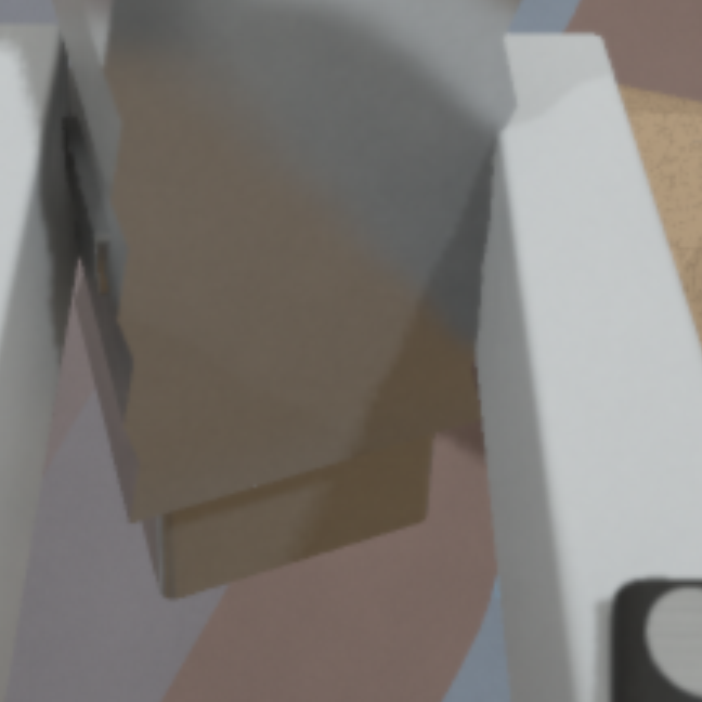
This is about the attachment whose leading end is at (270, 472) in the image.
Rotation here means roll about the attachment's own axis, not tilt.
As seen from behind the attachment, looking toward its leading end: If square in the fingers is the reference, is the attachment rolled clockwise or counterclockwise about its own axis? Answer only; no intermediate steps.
counterclockwise
